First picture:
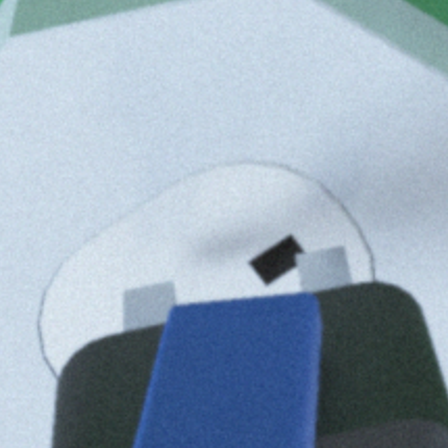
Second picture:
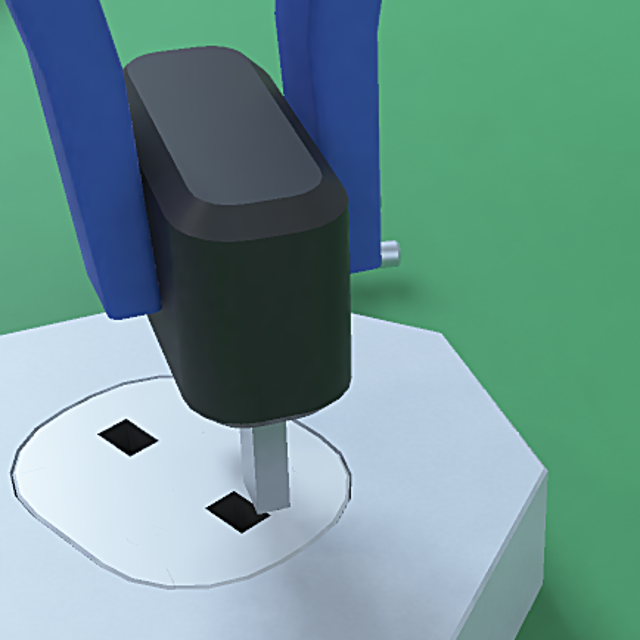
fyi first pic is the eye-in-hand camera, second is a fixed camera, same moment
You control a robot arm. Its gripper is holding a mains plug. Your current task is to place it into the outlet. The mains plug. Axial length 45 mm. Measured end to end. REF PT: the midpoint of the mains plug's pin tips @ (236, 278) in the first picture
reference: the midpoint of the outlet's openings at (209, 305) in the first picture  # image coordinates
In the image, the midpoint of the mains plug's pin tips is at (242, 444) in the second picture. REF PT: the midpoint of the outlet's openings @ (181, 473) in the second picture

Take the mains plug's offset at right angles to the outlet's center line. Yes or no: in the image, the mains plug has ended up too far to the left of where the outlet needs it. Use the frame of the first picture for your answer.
No
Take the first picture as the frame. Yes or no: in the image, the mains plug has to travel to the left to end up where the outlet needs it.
Yes
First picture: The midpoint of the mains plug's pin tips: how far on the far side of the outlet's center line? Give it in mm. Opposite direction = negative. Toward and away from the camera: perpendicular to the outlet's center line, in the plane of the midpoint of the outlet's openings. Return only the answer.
-7.6
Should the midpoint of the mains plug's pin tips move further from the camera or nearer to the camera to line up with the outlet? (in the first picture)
further
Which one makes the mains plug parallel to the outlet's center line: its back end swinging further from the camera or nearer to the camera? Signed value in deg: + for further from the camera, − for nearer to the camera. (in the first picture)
1
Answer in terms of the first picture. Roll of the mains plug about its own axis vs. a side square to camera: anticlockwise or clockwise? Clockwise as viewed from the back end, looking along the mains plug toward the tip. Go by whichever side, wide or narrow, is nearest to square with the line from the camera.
anticlockwise
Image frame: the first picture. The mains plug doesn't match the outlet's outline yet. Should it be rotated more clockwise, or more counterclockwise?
It should be rotated more counterclockwise.
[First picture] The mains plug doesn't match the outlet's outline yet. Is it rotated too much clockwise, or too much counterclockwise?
It's rotated too much clockwise.
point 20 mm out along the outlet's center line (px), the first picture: (216, 412)
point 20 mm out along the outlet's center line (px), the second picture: (164, 344)
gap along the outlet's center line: 5.8 mm
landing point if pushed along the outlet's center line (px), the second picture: (245, 480)
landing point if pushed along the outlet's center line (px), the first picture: (234, 251)
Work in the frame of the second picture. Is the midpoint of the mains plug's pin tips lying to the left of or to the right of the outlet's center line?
right
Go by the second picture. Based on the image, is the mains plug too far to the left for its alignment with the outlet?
No
